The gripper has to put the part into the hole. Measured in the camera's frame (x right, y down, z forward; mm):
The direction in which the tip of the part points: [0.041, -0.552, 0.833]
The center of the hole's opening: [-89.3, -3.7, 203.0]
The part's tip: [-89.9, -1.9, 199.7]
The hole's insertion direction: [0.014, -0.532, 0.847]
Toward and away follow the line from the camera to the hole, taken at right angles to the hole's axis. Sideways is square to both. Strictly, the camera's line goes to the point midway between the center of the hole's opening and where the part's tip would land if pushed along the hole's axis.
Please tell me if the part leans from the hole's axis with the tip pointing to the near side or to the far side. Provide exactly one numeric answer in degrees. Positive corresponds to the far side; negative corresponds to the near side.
-2

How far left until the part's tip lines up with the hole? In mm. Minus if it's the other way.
-0.6

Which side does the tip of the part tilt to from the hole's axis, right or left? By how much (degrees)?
0°
